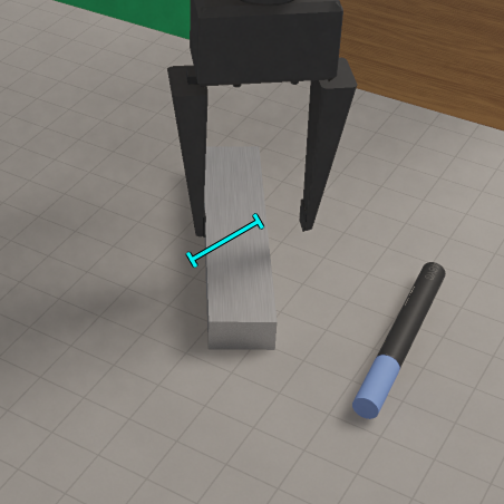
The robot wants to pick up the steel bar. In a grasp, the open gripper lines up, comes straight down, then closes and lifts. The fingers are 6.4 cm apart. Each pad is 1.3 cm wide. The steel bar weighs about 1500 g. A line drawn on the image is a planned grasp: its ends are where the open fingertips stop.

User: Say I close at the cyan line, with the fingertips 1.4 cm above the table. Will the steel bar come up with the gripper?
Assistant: No.
